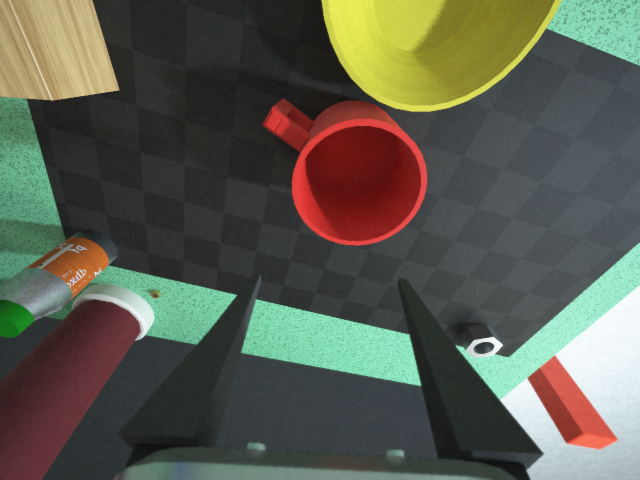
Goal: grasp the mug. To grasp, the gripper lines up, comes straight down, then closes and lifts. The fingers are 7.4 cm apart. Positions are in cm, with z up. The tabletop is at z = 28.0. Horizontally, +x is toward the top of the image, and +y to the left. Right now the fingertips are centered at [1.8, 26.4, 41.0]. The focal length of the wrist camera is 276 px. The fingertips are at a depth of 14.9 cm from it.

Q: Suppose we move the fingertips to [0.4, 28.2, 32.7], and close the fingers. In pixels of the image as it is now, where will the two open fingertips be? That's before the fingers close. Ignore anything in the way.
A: [263, 223] and [353, 225]

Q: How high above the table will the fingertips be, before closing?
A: 4.7 cm

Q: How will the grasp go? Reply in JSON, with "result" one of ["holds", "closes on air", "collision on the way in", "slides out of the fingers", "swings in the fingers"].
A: {"result": "collision on the way in"}
